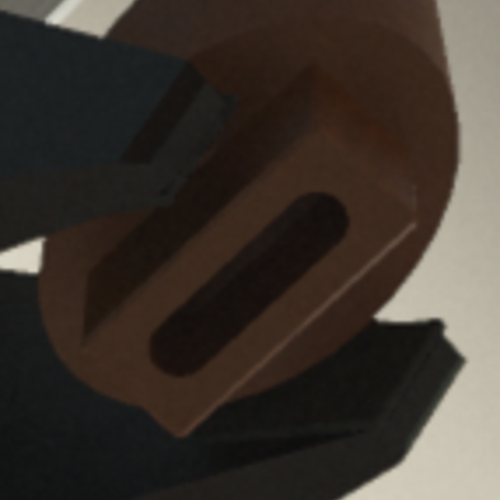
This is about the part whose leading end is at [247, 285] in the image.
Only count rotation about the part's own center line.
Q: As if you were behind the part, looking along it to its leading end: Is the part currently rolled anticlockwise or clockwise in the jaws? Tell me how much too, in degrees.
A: Clockwise, 6 deg

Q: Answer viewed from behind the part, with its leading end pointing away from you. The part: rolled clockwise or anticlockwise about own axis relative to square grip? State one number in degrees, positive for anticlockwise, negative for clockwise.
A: -6
